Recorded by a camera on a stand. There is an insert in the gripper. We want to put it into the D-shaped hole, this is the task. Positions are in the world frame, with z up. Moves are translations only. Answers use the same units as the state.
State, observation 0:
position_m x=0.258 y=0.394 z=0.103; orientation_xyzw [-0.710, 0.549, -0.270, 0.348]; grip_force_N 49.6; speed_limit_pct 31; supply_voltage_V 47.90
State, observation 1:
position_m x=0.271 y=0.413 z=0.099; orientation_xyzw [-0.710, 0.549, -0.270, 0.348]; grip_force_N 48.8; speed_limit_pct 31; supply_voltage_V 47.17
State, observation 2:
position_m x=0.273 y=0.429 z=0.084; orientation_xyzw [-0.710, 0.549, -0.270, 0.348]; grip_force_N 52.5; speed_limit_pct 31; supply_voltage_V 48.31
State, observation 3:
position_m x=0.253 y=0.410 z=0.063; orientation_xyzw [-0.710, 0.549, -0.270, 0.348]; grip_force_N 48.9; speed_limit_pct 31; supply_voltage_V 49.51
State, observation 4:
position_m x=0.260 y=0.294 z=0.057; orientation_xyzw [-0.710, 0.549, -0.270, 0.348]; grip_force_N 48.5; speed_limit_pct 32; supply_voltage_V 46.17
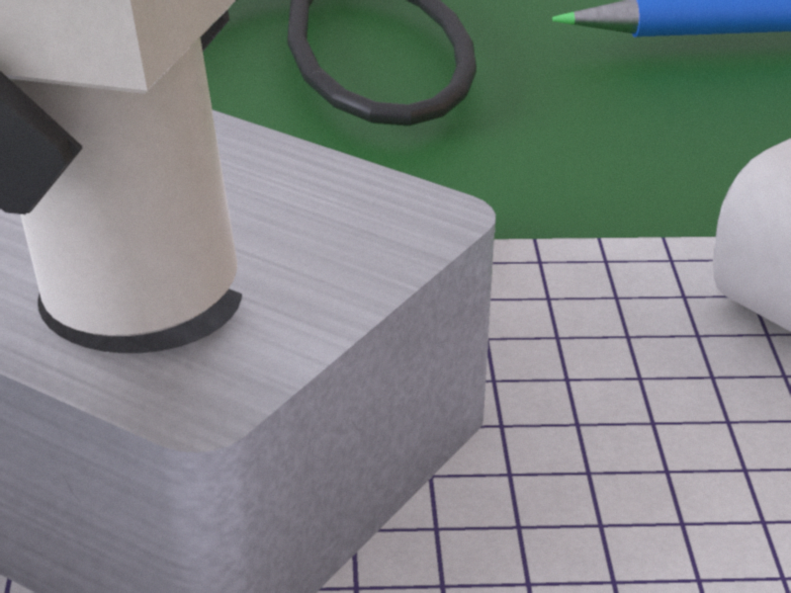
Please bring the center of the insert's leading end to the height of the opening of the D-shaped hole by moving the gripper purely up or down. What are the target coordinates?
x=0.260 y=0.294 z=0.056

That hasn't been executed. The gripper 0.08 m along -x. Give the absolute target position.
x=0.180 y=0.294 z=0.057
